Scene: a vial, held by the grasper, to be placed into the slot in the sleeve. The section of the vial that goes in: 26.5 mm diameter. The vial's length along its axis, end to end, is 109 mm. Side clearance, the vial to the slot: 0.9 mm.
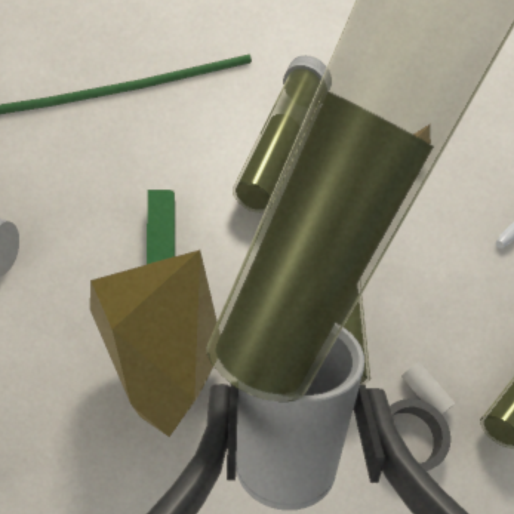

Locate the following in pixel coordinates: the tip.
(256, 369)
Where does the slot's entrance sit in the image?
(301, 353)
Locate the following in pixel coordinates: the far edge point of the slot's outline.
(303, 319)
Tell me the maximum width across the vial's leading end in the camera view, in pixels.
98 px
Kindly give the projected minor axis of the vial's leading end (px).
46 px
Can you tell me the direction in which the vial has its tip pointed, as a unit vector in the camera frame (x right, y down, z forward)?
[-0.40, 0.77, 0.49]
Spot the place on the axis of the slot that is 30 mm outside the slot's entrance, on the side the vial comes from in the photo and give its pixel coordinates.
(314, 259)
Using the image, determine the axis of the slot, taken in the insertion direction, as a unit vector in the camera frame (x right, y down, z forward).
[-0.05, 0.68, 0.74]
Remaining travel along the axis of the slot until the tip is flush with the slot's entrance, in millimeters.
7.5 mm
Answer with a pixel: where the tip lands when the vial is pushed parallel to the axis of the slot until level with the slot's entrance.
(255, 390)
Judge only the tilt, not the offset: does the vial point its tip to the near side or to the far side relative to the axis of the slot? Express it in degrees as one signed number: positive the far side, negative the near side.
-16
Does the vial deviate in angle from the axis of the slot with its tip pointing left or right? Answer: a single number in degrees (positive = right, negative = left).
-20
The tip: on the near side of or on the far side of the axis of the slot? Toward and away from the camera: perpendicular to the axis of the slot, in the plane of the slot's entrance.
near side
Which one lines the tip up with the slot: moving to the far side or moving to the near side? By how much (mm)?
far side, 15.5 mm
